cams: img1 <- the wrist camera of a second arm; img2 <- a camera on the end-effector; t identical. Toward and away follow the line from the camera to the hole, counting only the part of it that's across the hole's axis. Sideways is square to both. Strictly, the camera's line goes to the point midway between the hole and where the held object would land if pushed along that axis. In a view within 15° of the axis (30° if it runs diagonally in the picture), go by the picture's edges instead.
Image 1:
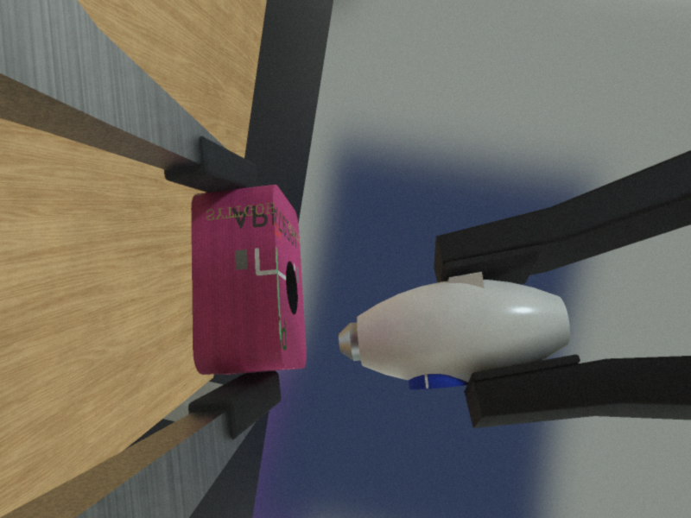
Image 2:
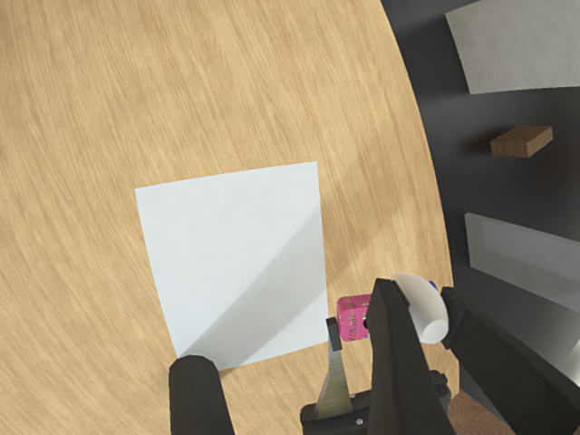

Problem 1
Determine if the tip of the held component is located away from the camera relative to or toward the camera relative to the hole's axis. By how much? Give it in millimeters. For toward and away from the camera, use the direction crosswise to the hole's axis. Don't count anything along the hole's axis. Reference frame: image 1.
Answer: away, 29.7 mm
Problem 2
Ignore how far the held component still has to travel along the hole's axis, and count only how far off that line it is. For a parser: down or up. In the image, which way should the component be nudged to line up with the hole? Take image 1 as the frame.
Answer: up
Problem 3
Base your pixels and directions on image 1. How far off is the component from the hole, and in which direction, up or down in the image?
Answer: 13.4 mm down
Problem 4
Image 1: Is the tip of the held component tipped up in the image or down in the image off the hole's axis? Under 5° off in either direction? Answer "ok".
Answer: ok
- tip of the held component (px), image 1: x=340, y=343
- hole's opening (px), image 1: x=292, y=287
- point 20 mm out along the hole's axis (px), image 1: x=390, y=278
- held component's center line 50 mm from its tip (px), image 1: x=540, y=323
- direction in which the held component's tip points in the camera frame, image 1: [-0.99, 0.11, 0.09]
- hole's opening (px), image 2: x=371, y=322
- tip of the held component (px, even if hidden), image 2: x=393, y=279
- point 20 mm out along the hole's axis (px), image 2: x=381, y=340
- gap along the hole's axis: 5.2 mm
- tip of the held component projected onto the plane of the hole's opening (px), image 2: x=390, y=275
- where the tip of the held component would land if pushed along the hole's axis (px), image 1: x=320, y=344
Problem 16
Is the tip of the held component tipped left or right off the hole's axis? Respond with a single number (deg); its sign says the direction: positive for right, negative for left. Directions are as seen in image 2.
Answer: 1
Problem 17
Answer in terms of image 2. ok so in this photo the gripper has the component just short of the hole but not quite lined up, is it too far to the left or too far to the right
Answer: too far to the right
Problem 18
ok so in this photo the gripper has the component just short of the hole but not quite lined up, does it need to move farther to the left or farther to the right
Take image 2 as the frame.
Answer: farther to the left
